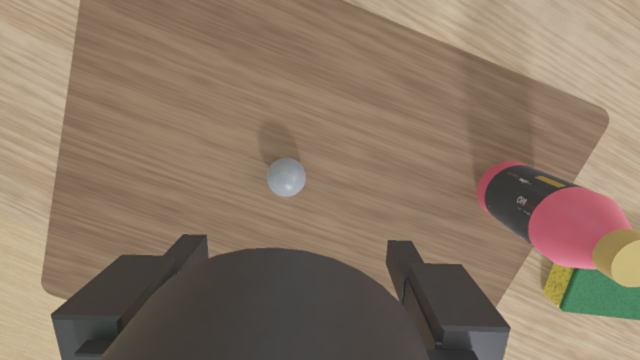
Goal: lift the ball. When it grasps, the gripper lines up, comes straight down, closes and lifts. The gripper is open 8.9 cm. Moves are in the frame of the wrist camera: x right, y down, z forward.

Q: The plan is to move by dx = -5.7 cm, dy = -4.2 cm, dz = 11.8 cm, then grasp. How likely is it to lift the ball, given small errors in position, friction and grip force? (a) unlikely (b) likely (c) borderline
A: a

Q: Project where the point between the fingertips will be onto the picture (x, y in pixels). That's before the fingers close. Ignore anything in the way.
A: (241, 170)
